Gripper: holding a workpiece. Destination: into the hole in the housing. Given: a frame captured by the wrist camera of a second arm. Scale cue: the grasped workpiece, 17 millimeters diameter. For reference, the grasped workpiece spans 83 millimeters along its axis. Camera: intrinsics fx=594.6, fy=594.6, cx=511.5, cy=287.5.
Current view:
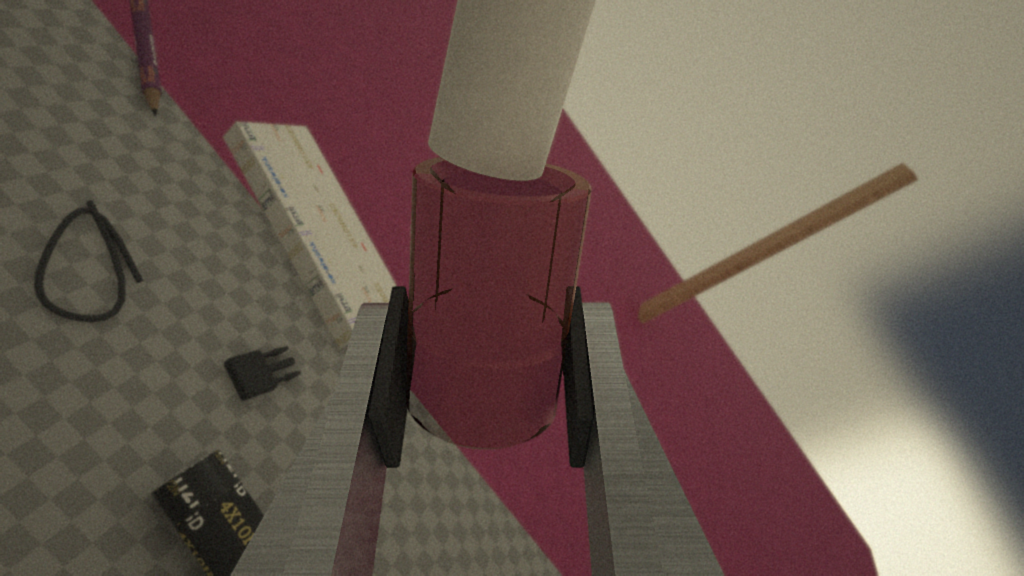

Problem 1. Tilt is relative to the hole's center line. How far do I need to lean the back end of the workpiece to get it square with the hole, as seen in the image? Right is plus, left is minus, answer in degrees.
-10°

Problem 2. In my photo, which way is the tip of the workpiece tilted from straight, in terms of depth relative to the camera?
Away from the camera

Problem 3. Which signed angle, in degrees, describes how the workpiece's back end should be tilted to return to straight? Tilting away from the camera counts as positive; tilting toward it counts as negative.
+4°

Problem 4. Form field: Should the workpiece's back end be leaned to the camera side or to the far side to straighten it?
The back end should be leaned 4° to the far side.

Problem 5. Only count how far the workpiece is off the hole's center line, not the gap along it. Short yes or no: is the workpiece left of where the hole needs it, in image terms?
Yes

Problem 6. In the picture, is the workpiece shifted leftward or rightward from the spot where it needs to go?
It's shifted leftward.

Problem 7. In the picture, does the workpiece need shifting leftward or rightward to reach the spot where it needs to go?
It needs shifting rightward.

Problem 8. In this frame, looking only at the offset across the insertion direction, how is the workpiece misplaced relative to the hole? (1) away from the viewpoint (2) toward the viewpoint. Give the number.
1

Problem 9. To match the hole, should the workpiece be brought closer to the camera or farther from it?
Closer

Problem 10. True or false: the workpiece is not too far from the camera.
False
